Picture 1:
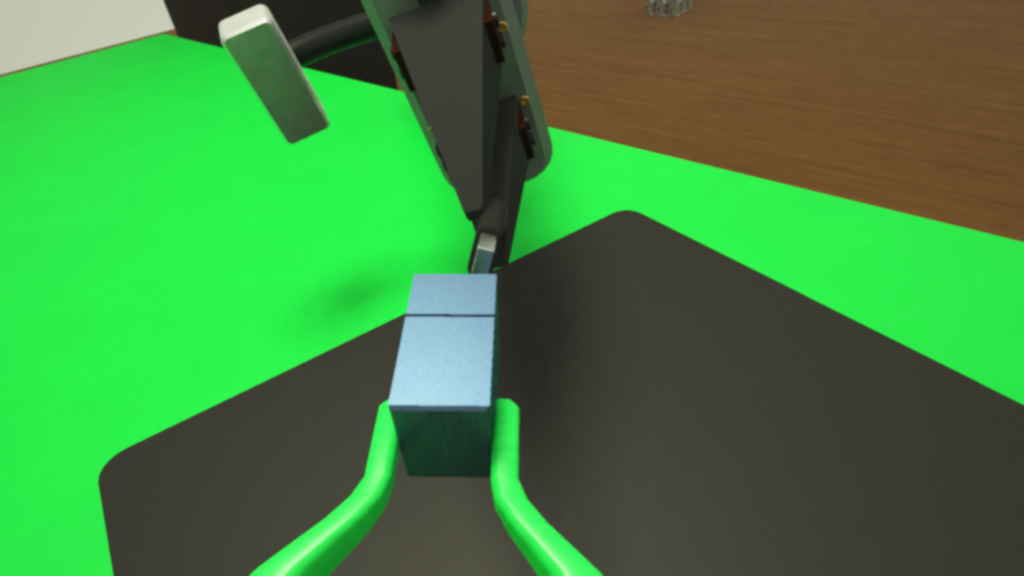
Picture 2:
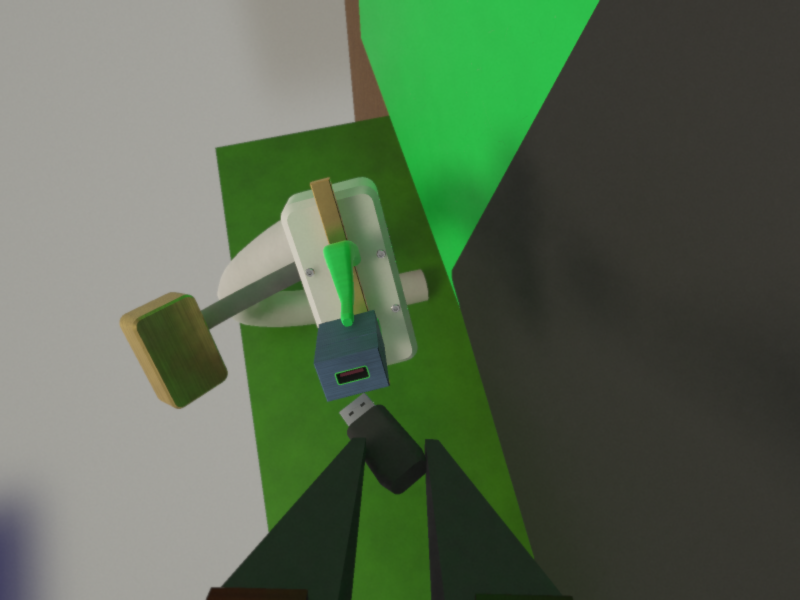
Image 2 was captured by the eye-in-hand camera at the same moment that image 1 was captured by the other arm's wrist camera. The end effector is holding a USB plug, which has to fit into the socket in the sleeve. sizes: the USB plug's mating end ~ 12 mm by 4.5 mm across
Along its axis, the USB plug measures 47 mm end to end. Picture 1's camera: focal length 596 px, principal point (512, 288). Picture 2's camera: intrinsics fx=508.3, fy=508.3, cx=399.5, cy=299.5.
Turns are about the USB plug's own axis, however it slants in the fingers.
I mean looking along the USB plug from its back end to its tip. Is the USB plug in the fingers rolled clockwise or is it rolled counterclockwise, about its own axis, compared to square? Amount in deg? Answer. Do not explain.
counterclockwise, 32°

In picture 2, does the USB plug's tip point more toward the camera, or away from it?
away
